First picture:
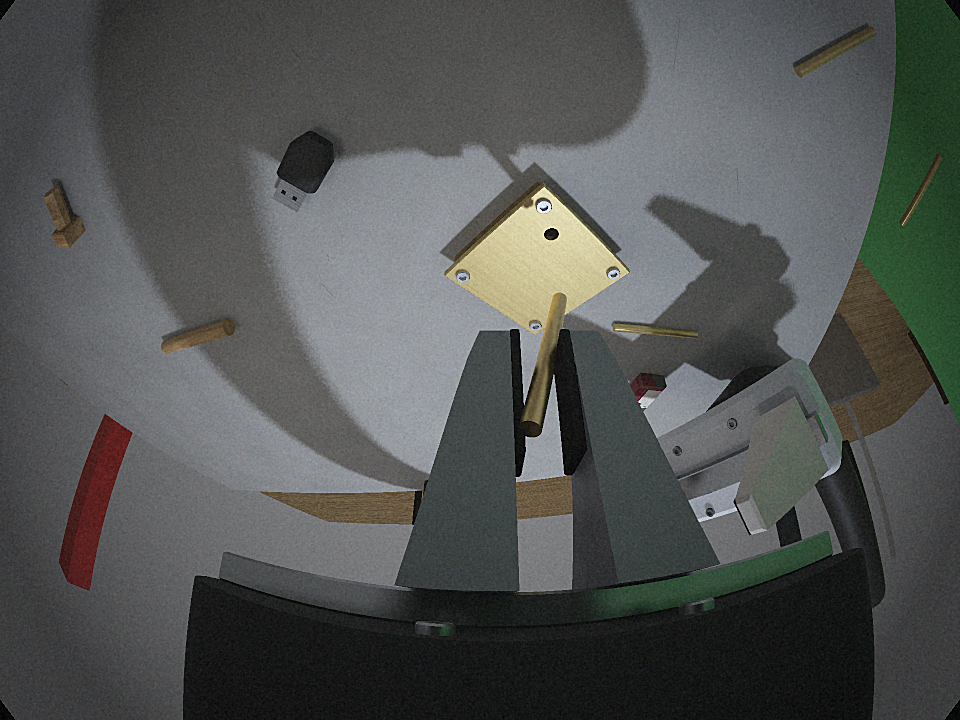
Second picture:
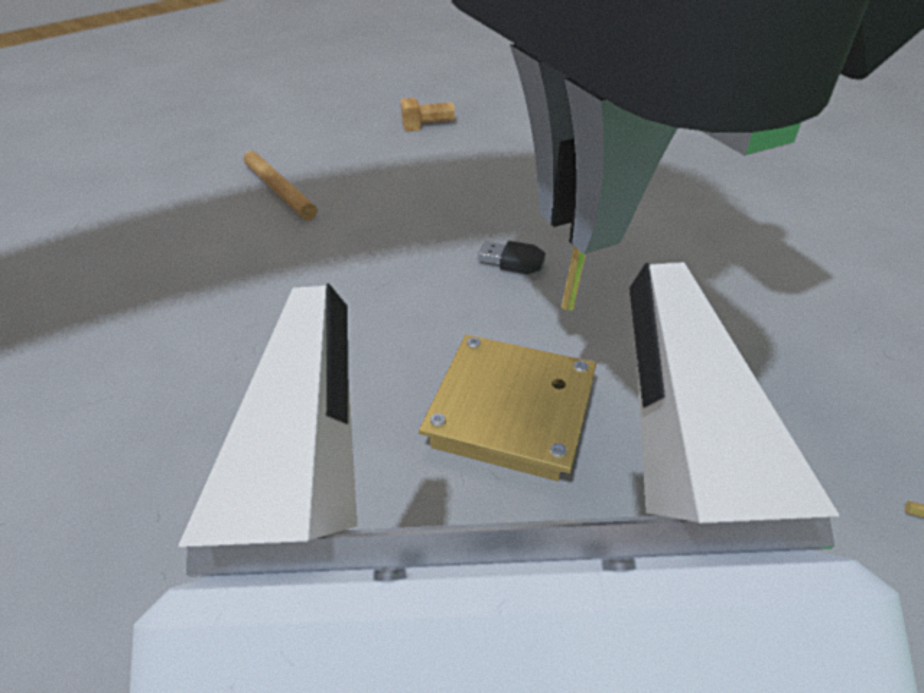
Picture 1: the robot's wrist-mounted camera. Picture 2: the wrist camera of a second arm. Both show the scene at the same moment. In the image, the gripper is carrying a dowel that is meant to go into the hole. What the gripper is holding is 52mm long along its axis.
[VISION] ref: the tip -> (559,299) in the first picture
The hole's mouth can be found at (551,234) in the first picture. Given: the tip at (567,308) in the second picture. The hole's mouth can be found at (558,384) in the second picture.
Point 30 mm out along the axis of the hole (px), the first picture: (563,287)
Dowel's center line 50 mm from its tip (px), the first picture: (532,420)
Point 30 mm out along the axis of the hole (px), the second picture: (567,324)
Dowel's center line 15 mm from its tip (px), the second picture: (576,265)
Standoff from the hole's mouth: 36 mm
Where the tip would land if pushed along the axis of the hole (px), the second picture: (557,380)
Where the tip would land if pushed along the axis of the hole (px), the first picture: (546,233)

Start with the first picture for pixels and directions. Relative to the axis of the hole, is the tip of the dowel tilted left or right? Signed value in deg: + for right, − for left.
+9.6

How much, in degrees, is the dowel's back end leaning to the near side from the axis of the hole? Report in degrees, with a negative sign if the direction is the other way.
+19.0

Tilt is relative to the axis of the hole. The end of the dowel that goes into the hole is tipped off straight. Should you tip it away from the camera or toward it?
toward

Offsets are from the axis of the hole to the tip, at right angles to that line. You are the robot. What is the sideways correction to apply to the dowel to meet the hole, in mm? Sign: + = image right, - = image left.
+2 mm

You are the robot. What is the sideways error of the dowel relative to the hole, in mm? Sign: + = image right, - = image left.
-2 mm
